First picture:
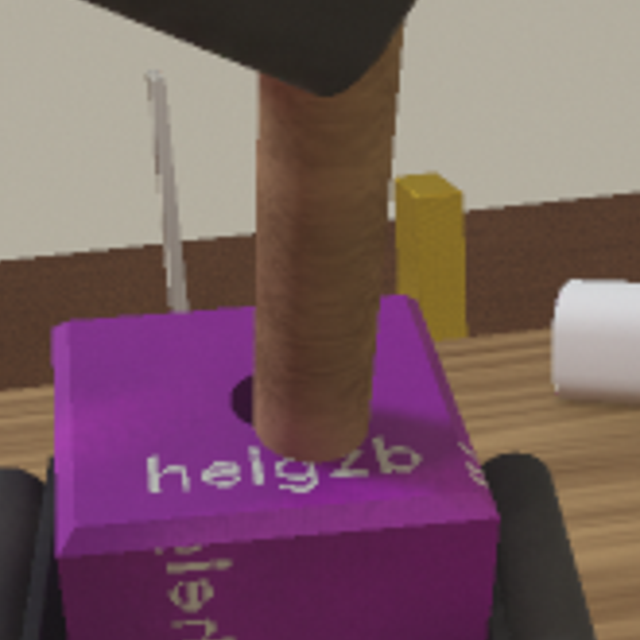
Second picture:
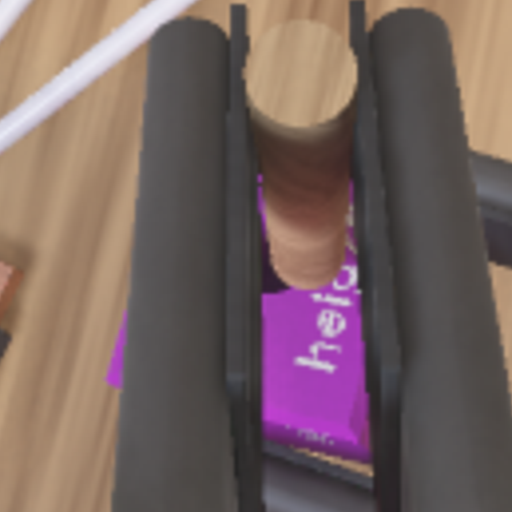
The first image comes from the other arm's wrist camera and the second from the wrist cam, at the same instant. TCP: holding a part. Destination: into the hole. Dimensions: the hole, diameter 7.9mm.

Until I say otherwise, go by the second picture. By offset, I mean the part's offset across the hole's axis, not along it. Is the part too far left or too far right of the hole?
right
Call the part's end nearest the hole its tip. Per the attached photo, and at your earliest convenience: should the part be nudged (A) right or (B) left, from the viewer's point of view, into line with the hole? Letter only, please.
B
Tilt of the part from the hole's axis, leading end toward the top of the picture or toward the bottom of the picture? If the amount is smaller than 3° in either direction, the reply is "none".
none
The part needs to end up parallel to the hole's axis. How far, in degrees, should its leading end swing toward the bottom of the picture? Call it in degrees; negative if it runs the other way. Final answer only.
1
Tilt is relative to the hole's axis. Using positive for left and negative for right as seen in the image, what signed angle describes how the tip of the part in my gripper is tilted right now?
9°
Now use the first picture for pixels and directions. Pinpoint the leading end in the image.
[311, 421]
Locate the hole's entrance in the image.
[287, 398]
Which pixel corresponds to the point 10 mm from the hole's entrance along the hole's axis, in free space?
[285, 269]
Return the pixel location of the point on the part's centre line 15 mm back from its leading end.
[320, 237]
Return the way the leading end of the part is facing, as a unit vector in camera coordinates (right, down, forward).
[-0.01, 0.67, 0.74]
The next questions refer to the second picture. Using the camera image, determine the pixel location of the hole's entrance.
[270, 256]
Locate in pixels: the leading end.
[308, 252]
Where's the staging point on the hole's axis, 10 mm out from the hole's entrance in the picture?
[250, 232]
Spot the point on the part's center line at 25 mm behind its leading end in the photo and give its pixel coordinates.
[305, 192]
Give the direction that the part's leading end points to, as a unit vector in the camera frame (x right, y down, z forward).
[0.00, 0.33, 0.94]
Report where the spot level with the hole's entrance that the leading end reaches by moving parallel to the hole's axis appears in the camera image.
[309, 254]
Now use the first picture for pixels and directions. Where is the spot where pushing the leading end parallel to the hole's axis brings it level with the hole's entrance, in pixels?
[311, 430]
